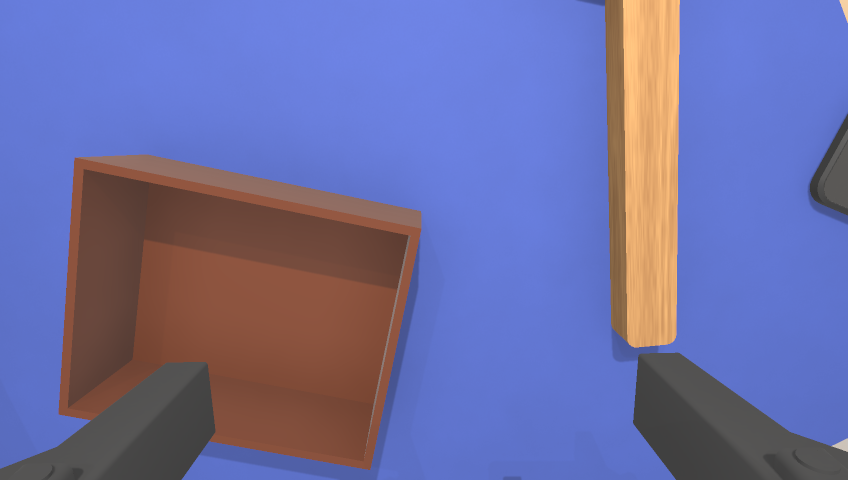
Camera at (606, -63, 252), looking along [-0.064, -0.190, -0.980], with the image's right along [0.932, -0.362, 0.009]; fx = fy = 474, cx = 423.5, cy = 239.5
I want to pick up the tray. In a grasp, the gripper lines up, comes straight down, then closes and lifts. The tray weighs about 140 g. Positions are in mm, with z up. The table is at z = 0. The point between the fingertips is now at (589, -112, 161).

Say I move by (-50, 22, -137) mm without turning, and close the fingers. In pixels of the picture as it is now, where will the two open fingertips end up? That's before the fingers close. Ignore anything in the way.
(219, 247) and (400, 243)

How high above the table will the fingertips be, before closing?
24 mm

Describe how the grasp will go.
A finger hits the tray on the way in.

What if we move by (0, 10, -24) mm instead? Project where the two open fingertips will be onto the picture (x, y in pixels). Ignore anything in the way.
(235, 316) and (583, 310)

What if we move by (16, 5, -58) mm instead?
(327, 275) and (600, 270)

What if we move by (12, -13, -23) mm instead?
(313, 379) and (652, 372)

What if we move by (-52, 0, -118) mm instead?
(218, 301) and (412, 297)

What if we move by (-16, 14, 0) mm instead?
(110, 367) and (541, 359)
